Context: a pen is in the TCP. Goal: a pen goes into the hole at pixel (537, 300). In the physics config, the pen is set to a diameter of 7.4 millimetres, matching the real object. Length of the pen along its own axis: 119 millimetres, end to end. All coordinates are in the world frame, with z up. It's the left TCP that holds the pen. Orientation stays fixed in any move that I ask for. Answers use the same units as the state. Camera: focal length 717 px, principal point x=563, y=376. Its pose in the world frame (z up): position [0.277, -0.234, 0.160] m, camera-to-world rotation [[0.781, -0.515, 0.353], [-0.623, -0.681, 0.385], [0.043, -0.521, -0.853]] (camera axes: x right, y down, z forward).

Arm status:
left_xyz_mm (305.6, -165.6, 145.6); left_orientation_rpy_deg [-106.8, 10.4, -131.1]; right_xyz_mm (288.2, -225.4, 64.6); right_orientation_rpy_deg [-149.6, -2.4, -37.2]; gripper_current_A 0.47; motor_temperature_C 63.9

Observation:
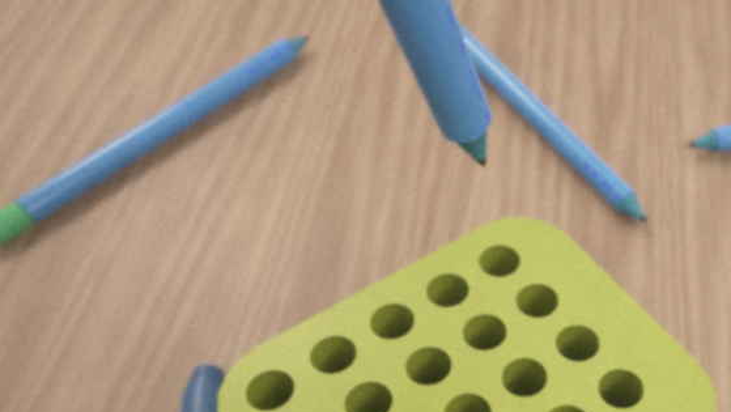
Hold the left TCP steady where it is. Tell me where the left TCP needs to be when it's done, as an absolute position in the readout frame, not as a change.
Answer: (305.6, -165.6, 145.6)
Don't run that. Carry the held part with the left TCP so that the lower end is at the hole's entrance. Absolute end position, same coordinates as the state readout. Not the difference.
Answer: (311.4, -171.6, 114.5)
